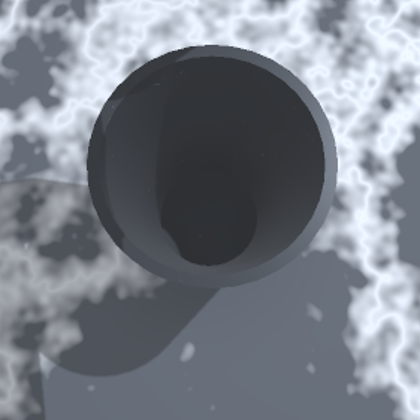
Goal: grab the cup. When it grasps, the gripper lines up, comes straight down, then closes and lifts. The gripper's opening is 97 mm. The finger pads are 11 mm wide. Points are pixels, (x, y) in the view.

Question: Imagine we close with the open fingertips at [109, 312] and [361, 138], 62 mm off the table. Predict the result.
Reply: It's held firmly, and lifts cleanly.
